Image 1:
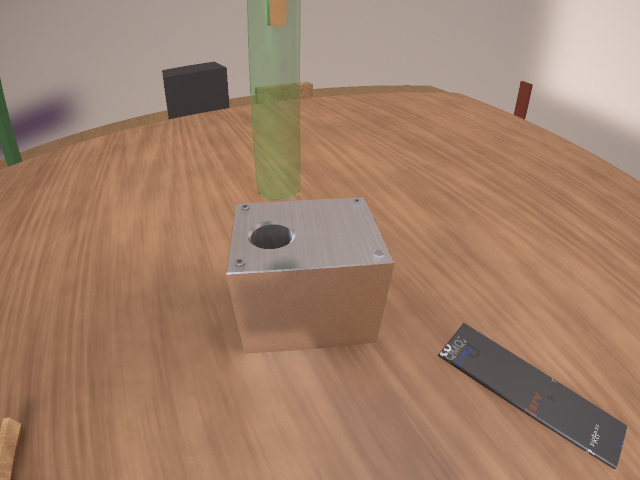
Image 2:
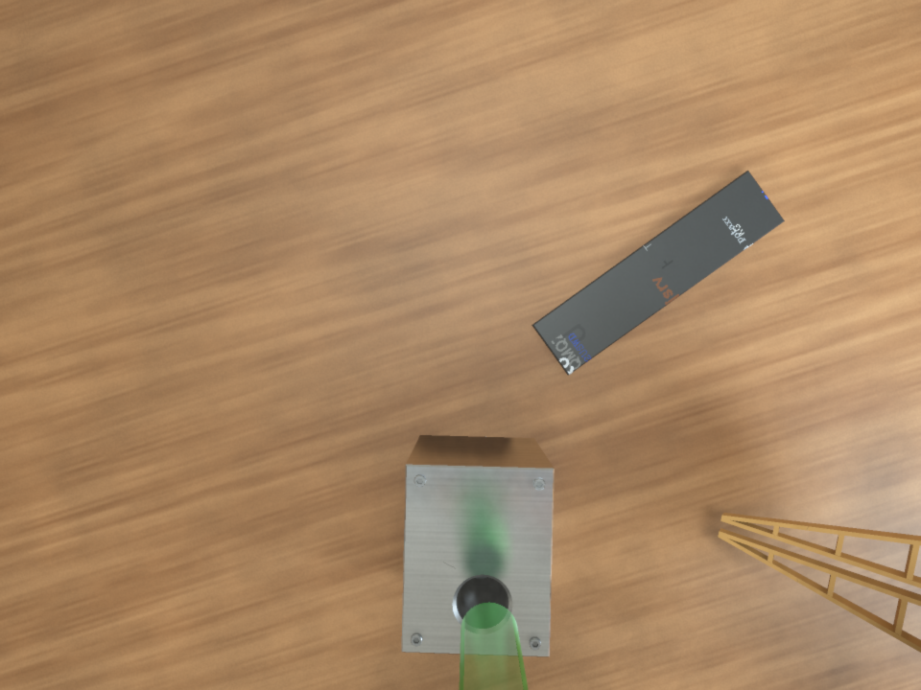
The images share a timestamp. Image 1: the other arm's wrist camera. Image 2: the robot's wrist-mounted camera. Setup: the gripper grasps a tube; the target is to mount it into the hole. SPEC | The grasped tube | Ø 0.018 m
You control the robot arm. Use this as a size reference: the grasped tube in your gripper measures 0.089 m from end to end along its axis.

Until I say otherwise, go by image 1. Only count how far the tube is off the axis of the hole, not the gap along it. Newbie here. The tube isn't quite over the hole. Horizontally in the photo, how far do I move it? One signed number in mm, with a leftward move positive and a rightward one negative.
+4.4 mm

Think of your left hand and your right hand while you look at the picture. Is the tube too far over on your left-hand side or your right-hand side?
It's too far over on the right-hand side.

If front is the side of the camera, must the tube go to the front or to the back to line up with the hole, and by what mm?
To the back, 1.3 mm.

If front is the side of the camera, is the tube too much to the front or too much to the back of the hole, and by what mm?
Too much to the front, 1.3 mm.
